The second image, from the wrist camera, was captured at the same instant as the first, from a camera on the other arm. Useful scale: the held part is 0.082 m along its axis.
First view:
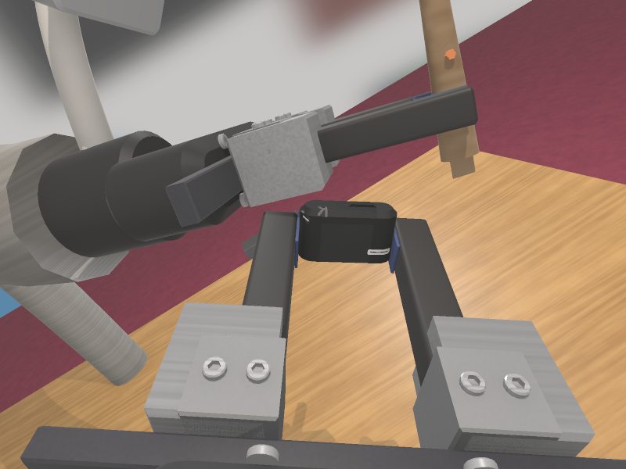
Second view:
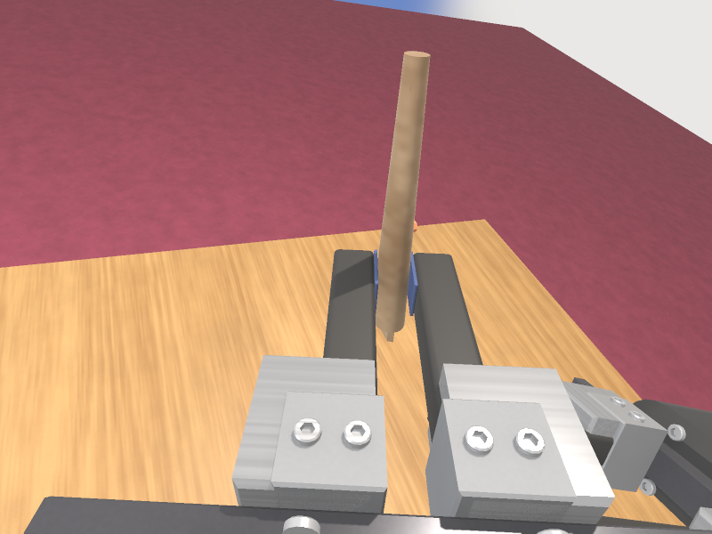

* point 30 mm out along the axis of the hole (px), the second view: [536, 303]
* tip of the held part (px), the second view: [385, 334]
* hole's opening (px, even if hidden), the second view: [506, 415]
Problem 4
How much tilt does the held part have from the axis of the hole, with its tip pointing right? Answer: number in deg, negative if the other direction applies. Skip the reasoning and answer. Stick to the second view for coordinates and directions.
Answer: 0
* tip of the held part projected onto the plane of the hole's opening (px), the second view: [384, 343]
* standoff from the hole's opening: 3.2 mm
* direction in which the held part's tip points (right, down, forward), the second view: [-0.03, 0.82, 0.58]
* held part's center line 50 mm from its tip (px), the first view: [437, 20]
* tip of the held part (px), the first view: [462, 175]
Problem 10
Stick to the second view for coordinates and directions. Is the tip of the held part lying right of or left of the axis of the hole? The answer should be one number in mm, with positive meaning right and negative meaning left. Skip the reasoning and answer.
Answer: -36.9
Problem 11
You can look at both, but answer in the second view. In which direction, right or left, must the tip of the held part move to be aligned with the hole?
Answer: right
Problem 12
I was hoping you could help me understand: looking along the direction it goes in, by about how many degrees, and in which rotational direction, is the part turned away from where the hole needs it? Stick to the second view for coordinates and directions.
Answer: 8° counterclockwise
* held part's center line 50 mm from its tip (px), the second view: [401, 191]
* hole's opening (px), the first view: [362, 205]
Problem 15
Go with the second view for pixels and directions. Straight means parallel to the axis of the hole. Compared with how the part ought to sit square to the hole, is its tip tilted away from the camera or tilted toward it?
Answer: Away from the camera
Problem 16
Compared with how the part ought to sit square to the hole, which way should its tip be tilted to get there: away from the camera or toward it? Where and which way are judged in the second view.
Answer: Toward it
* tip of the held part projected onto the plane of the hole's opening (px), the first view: [460, 183]
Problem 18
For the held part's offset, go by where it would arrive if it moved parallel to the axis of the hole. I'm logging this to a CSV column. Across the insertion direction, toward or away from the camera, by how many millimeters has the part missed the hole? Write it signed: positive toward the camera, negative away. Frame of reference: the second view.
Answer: -23.1
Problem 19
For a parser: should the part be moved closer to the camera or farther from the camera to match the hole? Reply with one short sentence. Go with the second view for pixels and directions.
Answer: It should be moved closer to the camera.
